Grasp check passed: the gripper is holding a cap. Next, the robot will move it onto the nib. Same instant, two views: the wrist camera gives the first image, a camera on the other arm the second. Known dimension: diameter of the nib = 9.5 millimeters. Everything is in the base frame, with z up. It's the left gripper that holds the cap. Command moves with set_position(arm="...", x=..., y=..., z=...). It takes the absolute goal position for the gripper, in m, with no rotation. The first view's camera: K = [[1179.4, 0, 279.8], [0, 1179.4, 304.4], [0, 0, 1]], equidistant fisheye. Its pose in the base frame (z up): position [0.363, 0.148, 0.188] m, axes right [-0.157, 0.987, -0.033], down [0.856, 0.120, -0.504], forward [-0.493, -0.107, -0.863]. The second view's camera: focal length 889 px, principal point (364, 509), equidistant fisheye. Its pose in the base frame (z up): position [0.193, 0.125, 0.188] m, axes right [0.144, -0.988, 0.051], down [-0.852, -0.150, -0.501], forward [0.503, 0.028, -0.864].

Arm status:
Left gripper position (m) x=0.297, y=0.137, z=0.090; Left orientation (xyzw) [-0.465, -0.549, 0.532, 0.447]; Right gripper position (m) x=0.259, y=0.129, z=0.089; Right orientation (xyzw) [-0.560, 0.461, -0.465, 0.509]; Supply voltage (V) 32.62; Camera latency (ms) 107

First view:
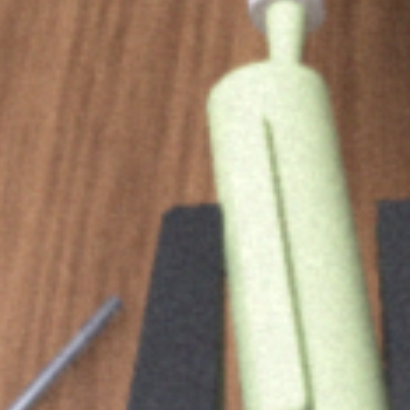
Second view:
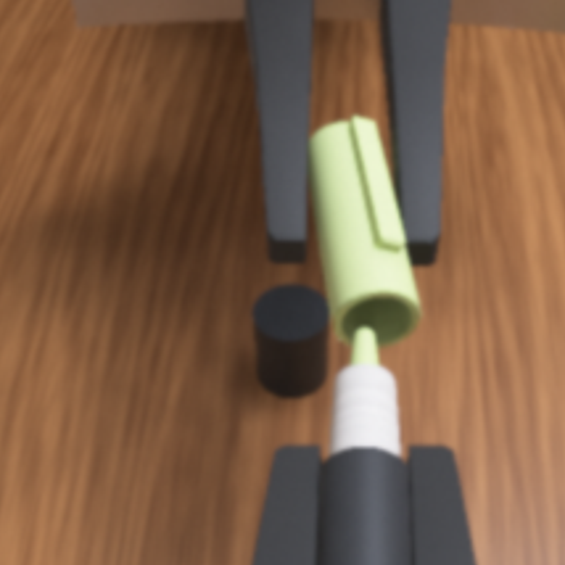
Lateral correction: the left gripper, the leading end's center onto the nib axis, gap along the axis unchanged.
set_position(arm="left", x=0.297, y=0.139, z=0.090)
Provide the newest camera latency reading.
107 ms
